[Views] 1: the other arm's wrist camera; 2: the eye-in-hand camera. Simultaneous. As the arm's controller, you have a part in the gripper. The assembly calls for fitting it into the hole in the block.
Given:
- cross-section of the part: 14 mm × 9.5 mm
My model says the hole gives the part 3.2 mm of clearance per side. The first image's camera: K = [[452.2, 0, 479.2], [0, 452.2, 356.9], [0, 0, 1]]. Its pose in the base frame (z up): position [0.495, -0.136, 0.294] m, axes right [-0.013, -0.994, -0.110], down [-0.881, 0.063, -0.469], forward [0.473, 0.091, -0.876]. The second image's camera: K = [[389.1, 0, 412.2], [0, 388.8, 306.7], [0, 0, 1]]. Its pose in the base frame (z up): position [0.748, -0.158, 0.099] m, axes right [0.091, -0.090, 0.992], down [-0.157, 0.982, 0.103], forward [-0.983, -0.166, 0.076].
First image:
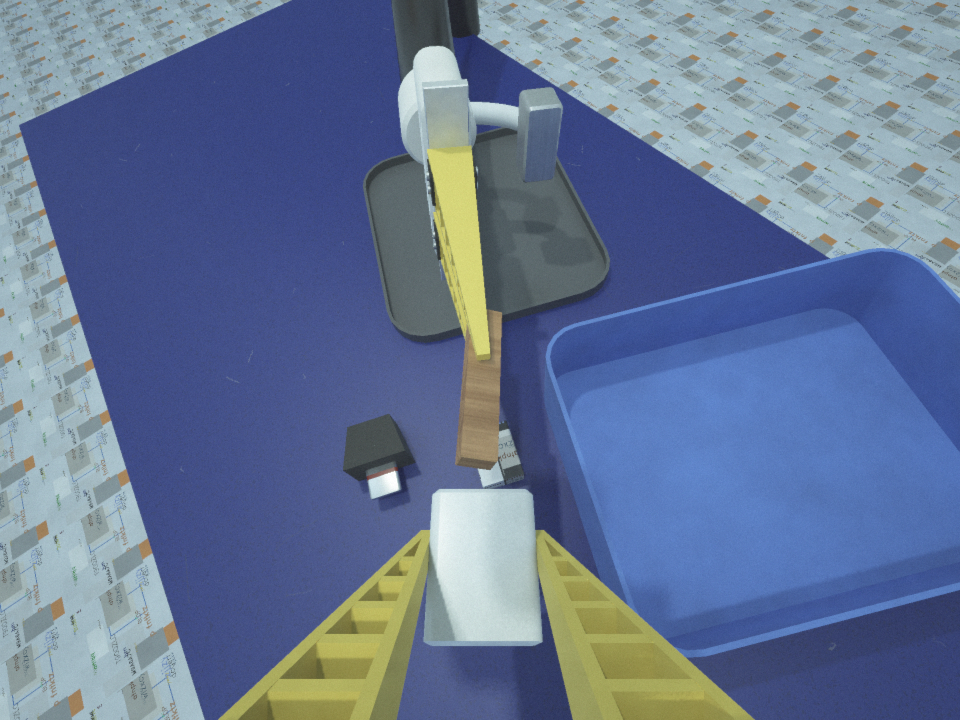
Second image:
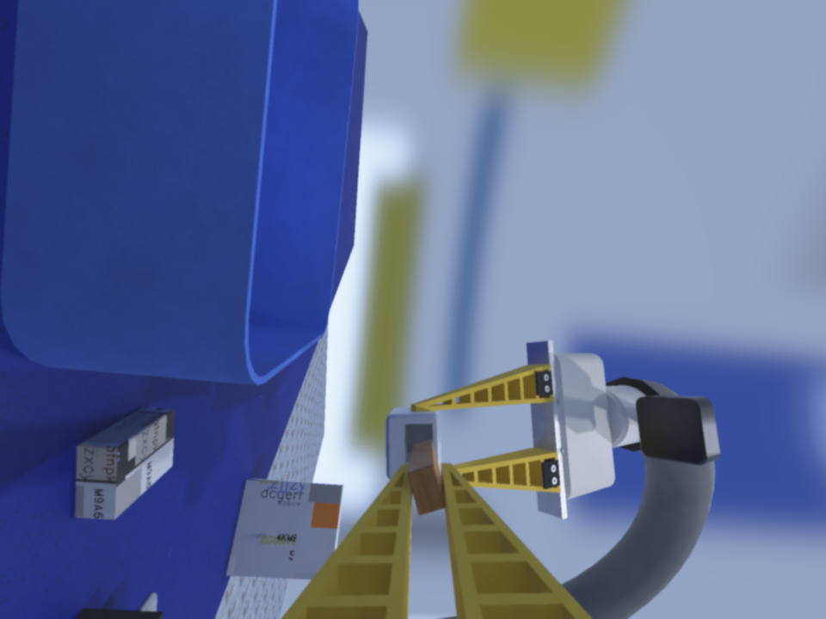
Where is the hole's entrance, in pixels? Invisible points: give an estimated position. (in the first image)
[488, 498]
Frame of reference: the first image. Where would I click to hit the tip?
[476, 463]
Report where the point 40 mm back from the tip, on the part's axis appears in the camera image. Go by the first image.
[481, 373]
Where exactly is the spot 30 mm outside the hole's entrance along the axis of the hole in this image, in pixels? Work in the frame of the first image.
[487, 423]
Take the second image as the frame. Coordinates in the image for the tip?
[426, 455]
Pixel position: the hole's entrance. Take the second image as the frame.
[418, 443]
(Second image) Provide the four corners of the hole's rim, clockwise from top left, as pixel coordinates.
[403, 424], [432, 423], [433, 462], [404, 463]
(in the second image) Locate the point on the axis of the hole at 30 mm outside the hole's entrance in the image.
[418, 454]
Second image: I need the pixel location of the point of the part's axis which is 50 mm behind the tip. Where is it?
[426, 476]
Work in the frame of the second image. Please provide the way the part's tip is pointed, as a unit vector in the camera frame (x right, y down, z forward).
[0.03, 0.21, 0.98]
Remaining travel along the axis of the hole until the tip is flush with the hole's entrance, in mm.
11.5 mm
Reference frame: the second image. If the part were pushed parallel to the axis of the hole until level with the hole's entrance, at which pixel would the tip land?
[426, 451]
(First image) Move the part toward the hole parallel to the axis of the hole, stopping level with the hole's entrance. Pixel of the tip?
[476, 494]
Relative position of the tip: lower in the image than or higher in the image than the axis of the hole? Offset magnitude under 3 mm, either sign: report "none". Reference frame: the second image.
lower
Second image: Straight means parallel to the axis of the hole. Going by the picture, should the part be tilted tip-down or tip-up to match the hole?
tip-up
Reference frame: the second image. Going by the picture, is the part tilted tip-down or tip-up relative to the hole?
tip-down
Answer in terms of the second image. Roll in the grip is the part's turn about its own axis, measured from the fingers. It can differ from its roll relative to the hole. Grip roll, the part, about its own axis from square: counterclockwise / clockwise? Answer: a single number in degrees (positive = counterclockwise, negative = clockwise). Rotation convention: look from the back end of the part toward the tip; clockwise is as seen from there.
+15
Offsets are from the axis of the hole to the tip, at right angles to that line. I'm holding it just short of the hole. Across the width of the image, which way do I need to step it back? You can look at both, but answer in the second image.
To the left.
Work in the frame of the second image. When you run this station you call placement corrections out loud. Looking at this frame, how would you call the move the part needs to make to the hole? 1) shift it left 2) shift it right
1
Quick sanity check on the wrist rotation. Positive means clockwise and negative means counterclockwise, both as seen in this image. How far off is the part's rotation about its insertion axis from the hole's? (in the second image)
-15°
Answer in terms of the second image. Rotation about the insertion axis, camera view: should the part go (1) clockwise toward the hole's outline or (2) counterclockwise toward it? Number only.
1
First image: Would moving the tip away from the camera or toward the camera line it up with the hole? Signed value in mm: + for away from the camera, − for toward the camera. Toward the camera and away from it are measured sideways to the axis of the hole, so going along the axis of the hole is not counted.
+4.0
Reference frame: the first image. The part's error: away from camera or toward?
Toward the camera.
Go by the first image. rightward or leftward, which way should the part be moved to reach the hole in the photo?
rightward
